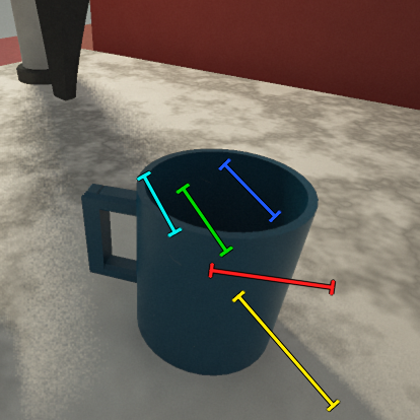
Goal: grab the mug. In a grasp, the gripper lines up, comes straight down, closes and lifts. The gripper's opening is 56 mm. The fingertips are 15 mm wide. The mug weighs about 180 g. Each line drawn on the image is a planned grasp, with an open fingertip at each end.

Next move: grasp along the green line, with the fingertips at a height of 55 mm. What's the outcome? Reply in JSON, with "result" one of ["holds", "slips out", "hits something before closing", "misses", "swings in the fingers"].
{"result": "holds"}
